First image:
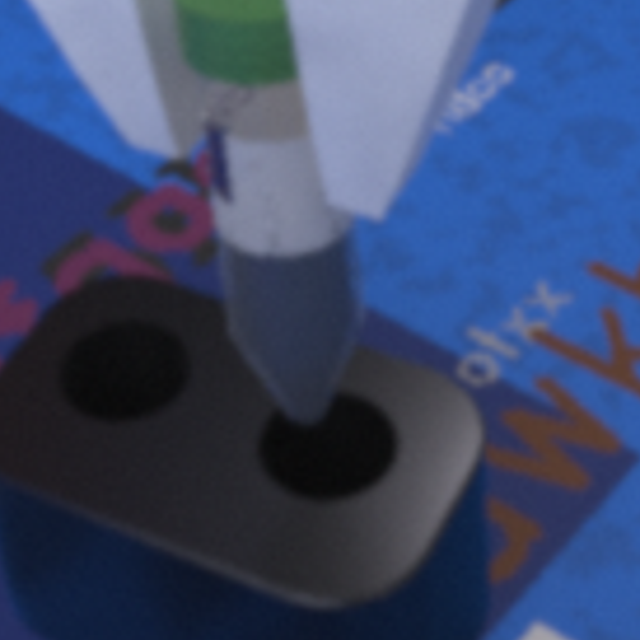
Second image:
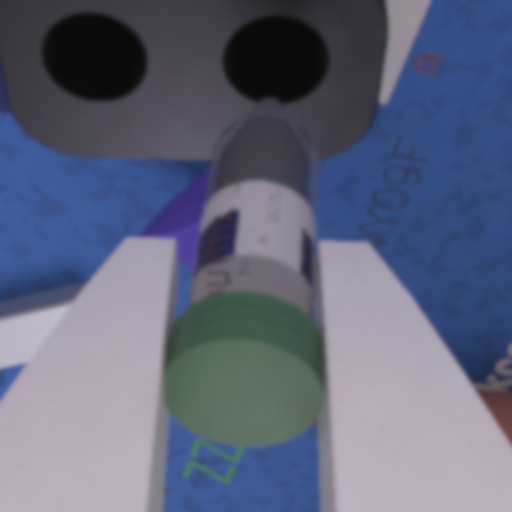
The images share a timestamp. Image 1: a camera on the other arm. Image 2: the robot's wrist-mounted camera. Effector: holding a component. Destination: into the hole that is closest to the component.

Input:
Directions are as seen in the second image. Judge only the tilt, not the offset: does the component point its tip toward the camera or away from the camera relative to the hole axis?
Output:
away
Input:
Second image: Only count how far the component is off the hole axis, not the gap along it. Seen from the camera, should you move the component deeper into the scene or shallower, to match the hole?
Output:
Shallower
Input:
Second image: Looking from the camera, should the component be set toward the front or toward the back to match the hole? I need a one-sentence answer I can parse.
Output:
It should be set toward the front.
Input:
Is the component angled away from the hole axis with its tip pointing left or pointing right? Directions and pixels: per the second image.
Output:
right
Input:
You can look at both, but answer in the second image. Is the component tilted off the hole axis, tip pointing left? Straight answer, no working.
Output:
no
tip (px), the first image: [306, 412]
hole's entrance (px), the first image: [328, 444]
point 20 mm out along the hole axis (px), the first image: [315, 321]
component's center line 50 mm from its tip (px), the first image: [265, 30]
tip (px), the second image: [270, 108]
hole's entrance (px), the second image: [275, 62]
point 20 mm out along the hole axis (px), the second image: [276, 148]
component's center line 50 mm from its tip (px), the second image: [246, 353]
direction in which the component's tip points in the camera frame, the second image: [0.09, -0.69, 0.71]
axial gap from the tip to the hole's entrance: 7.9 mm
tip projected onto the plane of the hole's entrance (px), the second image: [270, 76]
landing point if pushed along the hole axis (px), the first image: [311, 458]
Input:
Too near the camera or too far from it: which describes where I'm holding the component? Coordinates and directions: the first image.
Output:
Too near the camera.
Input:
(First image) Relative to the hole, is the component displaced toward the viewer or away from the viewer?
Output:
Toward the viewer
